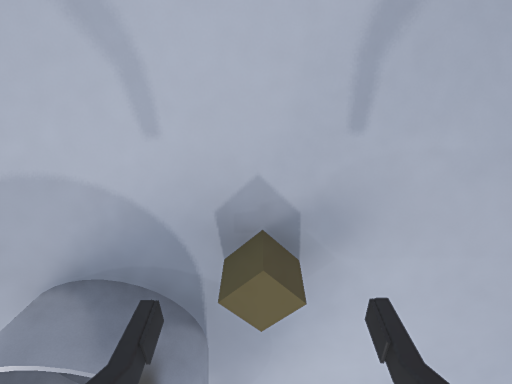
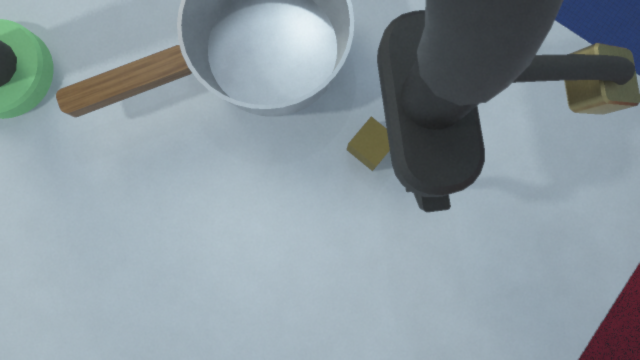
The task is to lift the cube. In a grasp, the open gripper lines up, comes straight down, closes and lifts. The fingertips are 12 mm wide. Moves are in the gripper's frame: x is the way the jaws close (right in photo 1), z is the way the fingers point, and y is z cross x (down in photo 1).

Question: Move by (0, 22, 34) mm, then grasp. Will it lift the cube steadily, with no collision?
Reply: Yes.
